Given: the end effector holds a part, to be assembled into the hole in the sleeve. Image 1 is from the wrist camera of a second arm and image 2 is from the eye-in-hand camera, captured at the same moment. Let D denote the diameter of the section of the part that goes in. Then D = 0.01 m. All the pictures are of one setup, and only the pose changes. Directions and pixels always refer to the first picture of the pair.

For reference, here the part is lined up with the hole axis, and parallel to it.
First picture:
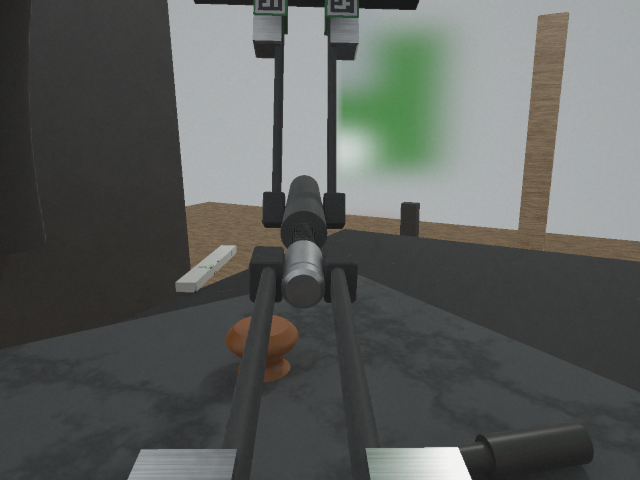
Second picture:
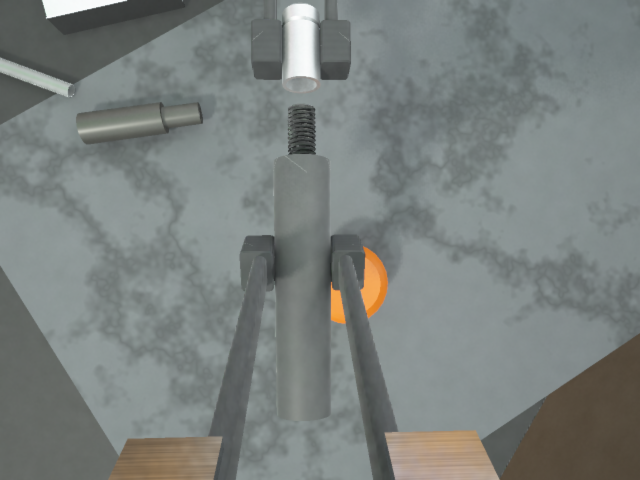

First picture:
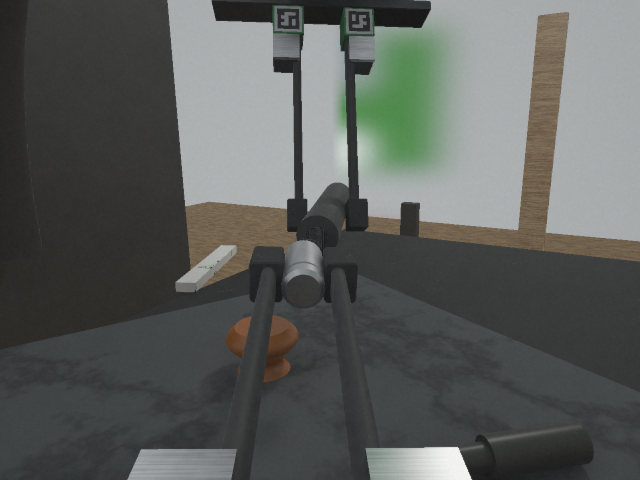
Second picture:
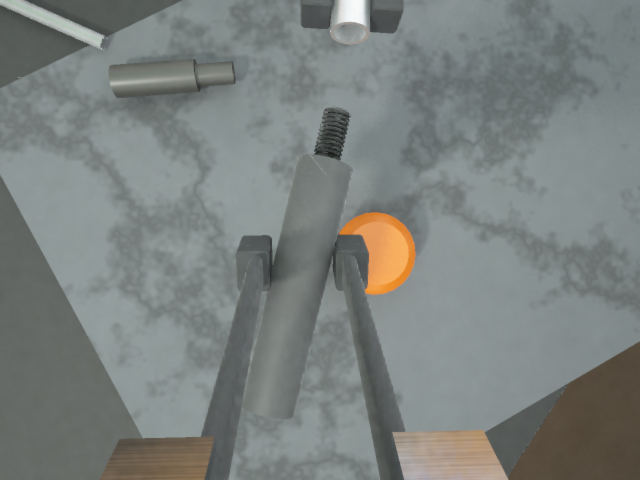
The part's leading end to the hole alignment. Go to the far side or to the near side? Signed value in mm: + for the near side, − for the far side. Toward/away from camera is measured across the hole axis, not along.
6.6
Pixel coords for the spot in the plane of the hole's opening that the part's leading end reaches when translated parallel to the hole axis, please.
x=310, y=274

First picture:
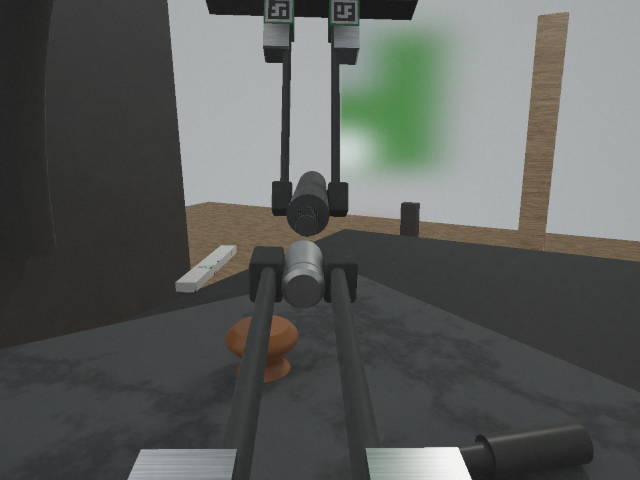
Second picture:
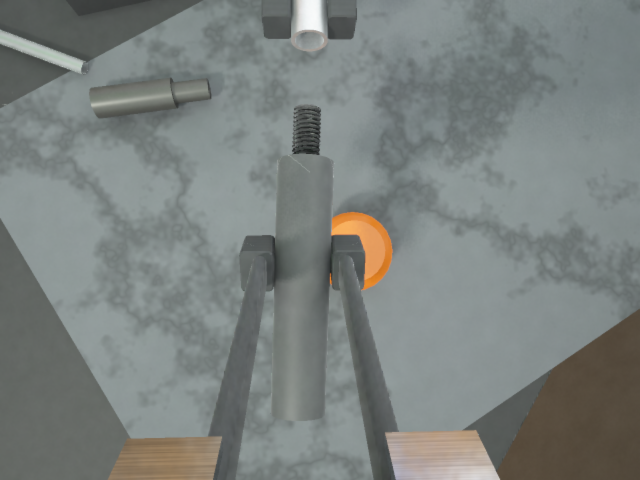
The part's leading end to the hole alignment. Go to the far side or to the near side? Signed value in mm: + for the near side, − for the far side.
-3.2
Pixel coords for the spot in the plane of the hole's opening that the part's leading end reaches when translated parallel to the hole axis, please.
x=306, y=249

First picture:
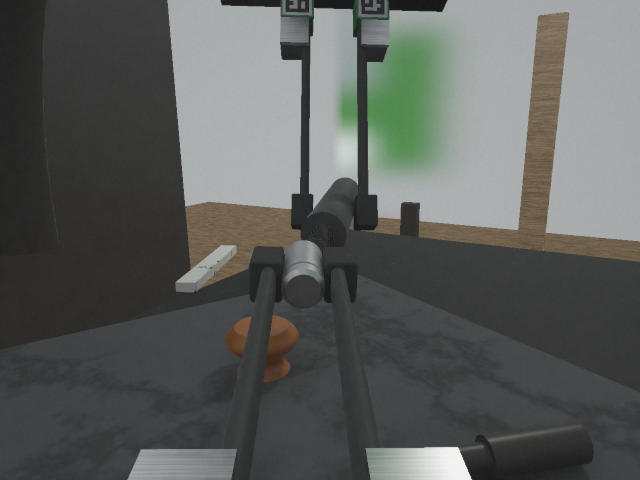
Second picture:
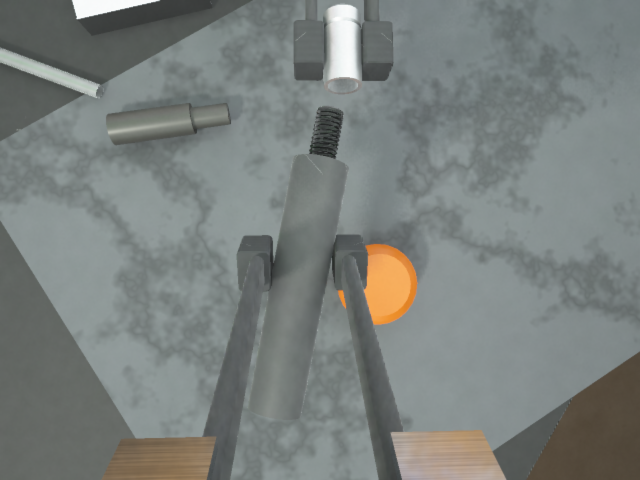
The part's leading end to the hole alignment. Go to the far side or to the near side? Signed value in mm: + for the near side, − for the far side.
0.6
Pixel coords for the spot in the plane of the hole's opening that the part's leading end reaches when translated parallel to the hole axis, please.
x=315, y=259
